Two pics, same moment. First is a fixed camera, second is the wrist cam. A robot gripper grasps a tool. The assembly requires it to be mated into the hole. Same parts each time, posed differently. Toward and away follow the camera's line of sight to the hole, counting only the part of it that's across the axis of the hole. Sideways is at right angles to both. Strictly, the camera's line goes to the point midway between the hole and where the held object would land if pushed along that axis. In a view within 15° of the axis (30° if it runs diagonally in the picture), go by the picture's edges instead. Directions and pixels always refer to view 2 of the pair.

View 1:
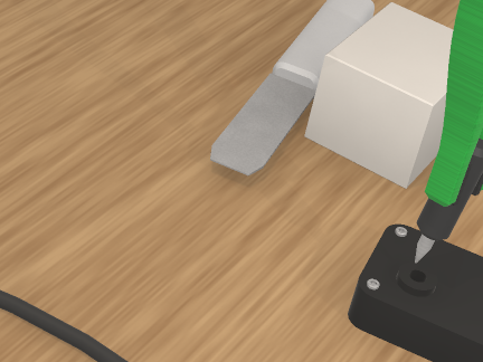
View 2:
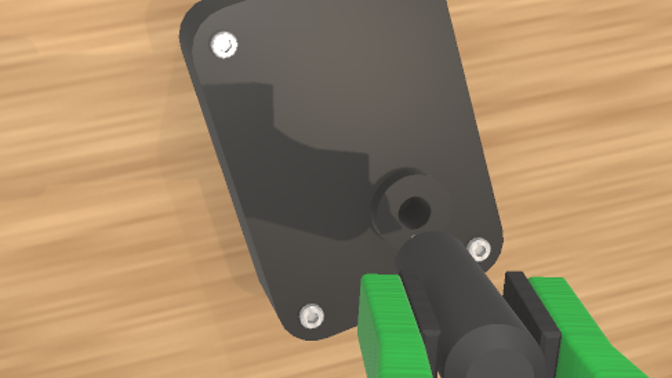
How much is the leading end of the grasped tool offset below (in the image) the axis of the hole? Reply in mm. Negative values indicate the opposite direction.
3.0

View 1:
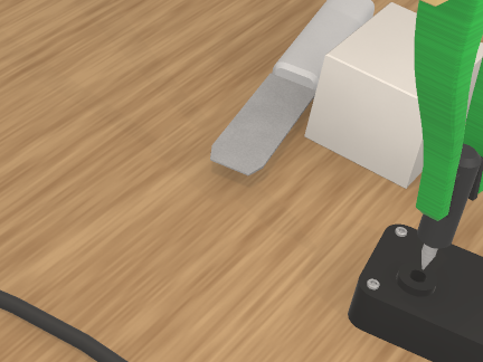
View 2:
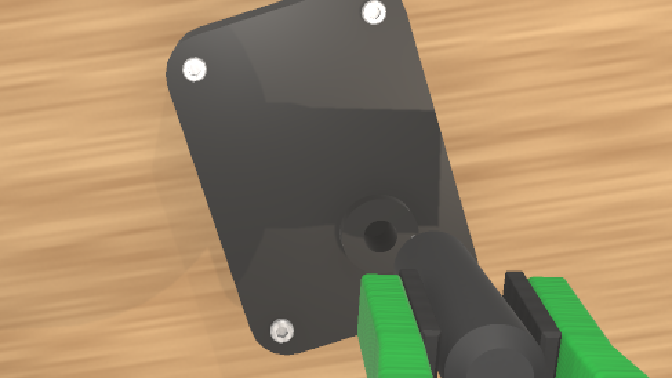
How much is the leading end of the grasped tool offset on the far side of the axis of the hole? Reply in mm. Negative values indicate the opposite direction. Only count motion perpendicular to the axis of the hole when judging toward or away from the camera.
-0.1
